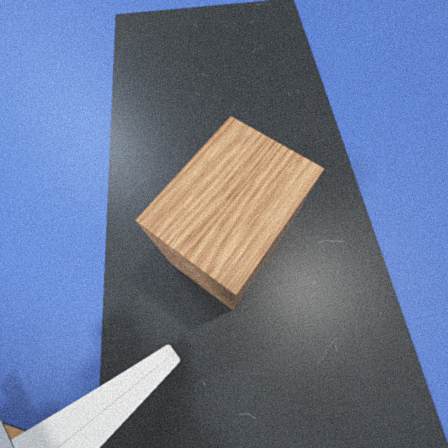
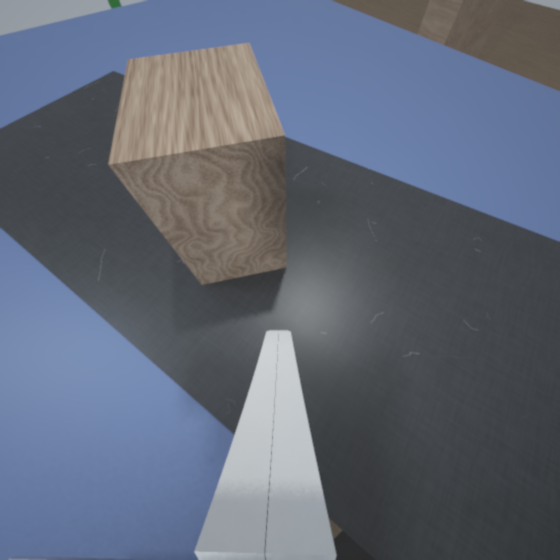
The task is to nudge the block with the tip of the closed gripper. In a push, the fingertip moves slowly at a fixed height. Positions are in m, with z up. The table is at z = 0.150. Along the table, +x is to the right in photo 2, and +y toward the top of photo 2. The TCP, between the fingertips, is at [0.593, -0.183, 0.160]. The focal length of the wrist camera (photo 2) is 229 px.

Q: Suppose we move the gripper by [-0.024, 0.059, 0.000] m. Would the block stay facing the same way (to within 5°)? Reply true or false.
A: true

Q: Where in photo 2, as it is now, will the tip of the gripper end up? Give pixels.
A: [243, 247]

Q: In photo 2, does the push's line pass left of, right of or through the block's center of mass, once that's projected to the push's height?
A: Through it

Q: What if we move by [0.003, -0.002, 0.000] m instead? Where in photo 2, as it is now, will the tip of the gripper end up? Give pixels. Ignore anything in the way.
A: [283, 336]

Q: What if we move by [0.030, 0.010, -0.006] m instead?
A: [329, 317]

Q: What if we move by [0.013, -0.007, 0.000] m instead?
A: [302, 346]

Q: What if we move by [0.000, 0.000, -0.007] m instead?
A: [279, 335]

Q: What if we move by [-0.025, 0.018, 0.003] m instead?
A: [236, 302]
